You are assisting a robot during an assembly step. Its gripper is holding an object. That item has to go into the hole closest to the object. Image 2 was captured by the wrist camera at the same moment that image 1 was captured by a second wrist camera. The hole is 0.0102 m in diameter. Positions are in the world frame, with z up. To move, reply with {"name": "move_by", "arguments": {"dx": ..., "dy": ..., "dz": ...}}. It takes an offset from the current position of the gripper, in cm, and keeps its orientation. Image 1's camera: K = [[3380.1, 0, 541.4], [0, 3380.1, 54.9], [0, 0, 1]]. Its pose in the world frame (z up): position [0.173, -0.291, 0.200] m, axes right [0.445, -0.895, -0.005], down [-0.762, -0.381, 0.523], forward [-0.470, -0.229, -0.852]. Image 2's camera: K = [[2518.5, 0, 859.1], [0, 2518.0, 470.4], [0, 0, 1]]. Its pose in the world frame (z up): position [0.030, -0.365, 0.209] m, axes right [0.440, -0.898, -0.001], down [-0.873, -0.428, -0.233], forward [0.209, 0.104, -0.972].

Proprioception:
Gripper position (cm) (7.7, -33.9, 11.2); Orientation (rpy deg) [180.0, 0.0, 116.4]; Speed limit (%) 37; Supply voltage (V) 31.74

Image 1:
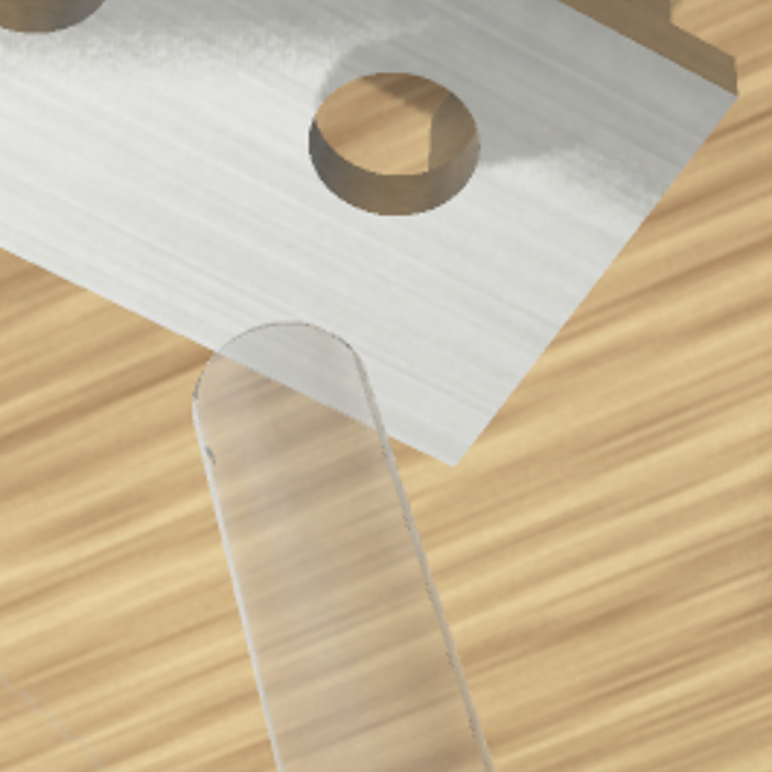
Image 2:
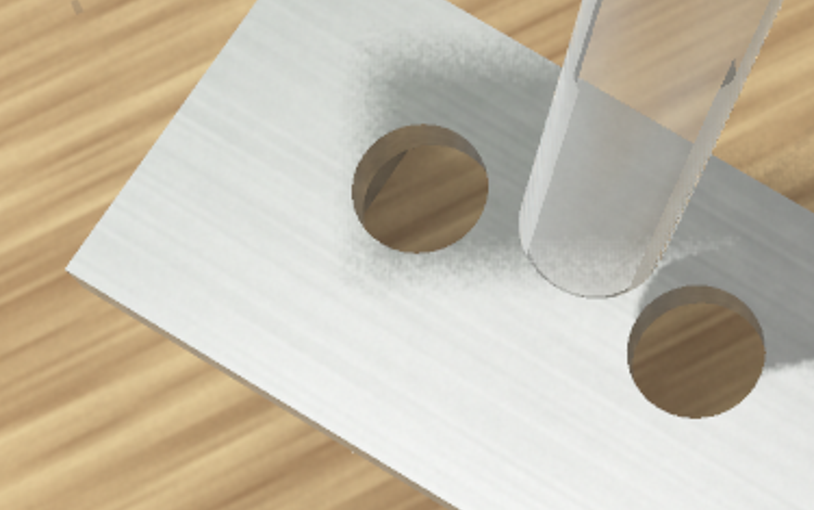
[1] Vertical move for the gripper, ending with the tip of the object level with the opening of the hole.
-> {"name": "move_by", "arguments": {"dx": 0.0, "dy": 0.0, "dz": -2.5}}
